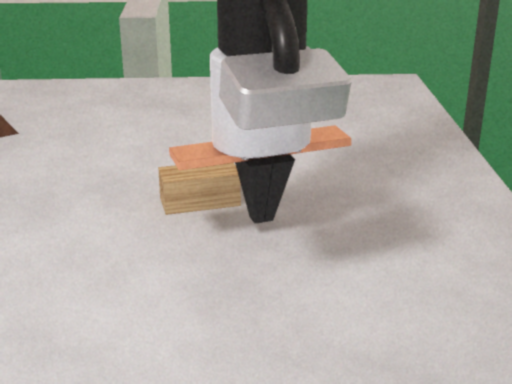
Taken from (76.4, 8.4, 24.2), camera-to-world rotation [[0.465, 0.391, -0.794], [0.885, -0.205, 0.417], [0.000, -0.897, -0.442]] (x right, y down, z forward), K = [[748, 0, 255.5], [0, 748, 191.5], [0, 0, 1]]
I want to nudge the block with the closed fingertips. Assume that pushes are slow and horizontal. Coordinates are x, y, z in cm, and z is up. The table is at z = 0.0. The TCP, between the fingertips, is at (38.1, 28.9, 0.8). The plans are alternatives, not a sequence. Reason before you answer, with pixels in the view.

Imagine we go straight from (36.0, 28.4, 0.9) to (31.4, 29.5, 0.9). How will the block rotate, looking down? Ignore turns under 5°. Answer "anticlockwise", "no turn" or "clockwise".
Center of mass: (199, 186)
Path: (240, 206) to (225, 177)
Looking along the push, its line passes 2.2 cm right of the center of mass.
Pushing on the right turns it counterclockwise.
Answer: anticlockwise

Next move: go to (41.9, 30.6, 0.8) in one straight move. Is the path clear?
Path of the gripper's tip: (261, 219) to (313, 238)
Height above the table: 0.8 cm to 0.8 cm
Nothing is in the way.
Answer: Yes.

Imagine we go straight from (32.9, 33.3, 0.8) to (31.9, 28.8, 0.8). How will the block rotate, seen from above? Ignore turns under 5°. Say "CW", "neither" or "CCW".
Center of mass: (199, 186)
Path: (280, 176) to (219, 183)
Looking along the push, its line passes 0.9 cm right of the center of mass.
Pushing on the right turns it counterclockwise.
Answer: CCW

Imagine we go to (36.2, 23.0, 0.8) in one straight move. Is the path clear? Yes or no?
Path of the gripper's tip: (261, 219) to (167, 227)
Height above the table: 0.8 cm to 0.8 cm
Nothing is in the way.
Answer: Yes

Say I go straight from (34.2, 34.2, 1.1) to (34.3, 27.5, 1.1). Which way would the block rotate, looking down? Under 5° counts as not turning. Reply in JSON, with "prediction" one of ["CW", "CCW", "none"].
Center of mass: (199, 186)
Path: (300, 177) to (217, 196)
Looking along the push, its line passes 1.9 cm left of the center of mass.
Pushing on the left turns it clockwise.
Answer: {"prediction": "CW"}

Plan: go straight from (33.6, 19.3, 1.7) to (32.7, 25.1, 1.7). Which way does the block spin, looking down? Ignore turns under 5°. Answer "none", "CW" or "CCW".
Center of mass: (199, 186)
Path: (98, 211) to (176, 187)
The line of the push goes through the center of mass.
That leaves almost no lever to turn it.
Answer: none

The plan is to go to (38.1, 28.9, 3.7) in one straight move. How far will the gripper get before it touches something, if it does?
Path of the gripper's tip: (261, 219) to (261, 179)
Height above the table: 0.8 cm to 3.7 cm
Nothing is in the way.
Answer: All the way
